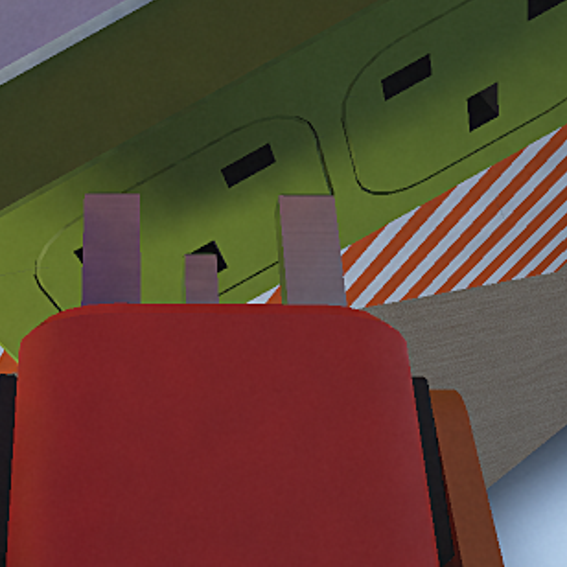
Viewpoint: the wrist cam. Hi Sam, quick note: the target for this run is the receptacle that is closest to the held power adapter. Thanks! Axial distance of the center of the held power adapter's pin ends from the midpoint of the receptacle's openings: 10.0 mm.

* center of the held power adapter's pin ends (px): (202, 238)
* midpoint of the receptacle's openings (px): (193, 238)
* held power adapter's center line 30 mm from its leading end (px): (212, 488)
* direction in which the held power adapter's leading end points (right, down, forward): [0.00, -0.83, 0.55]
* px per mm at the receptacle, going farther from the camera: 3.7
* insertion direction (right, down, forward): [-0.39, -0.69, 0.61]
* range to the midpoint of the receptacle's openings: 15.4 cm
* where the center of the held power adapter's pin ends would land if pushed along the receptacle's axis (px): (168, 179)
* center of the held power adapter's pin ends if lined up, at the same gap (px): (225, 295)

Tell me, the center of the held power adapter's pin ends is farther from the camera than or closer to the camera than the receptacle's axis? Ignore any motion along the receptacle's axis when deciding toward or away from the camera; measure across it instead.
closer

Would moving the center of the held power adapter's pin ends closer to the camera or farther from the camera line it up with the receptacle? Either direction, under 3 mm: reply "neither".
farther

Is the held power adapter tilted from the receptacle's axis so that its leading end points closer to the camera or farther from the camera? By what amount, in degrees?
0°

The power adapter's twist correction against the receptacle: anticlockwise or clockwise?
The twist correction is anticlockwise.

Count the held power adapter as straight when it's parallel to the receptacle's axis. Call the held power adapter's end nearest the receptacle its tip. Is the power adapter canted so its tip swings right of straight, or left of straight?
Right

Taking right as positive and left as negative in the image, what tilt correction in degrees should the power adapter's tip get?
-24°
